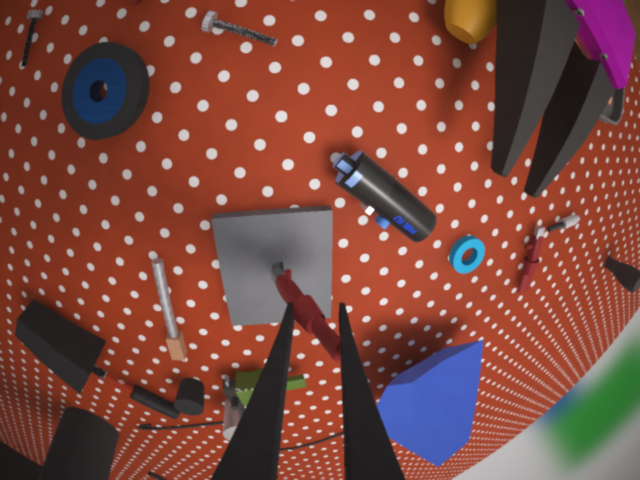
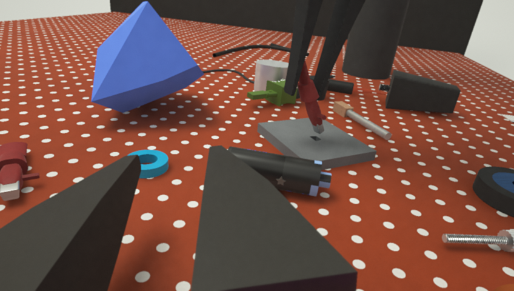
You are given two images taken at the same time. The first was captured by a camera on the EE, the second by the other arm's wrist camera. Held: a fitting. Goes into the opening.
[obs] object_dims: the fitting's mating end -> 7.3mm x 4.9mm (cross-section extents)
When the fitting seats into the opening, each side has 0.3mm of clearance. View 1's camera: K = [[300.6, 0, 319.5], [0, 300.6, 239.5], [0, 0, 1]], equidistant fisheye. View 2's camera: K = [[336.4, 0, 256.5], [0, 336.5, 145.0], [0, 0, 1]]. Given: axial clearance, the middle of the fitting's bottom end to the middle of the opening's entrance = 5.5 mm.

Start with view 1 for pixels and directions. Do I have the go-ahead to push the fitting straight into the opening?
Not yet. Tilt the fitting's rear end 24.1 degrees left and 7.2 degrees towards the camera, pivoting on its leading end. Shift the fitting 2 mm right and 1 mm away from the camera. Then push it straight in.
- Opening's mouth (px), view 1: (278, 268)
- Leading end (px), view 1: (275, 273)
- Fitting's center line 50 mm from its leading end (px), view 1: (335, 347)
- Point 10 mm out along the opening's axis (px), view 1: (278, 279)
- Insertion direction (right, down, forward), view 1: [-0.15, -0.43, 0.89]
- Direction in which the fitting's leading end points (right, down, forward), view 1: [-0.54, -0.48, 0.69]
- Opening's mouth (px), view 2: (315, 138)
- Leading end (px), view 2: (319, 131)
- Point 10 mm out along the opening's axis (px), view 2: (318, 124)
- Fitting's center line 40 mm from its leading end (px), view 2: (303, 77)
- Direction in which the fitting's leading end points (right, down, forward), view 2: [0.34, 0.82, 0.47]
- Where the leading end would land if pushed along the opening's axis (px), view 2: (318, 138)
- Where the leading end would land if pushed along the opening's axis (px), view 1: (274, 267)
